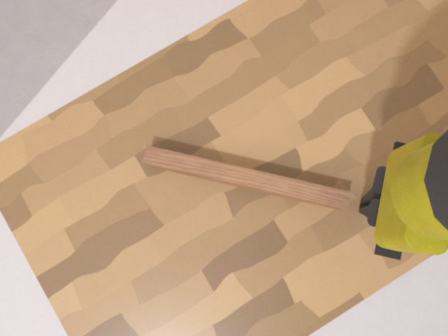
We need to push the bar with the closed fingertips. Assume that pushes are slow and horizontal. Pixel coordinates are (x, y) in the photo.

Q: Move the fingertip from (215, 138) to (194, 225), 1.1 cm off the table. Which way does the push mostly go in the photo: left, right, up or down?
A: down

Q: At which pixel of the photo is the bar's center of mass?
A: (245, 178)

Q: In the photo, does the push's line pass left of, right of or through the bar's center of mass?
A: Left of it

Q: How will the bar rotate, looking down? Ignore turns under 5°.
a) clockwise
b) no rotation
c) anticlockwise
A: c
